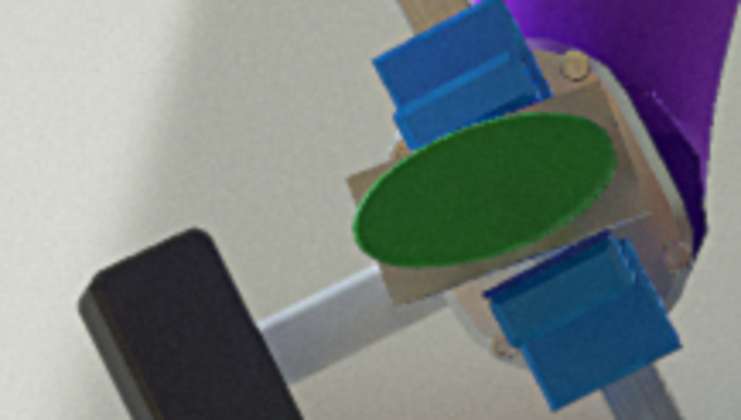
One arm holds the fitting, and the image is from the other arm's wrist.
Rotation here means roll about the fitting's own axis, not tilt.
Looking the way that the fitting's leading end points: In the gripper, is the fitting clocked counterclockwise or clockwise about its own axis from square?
Counterclockwise
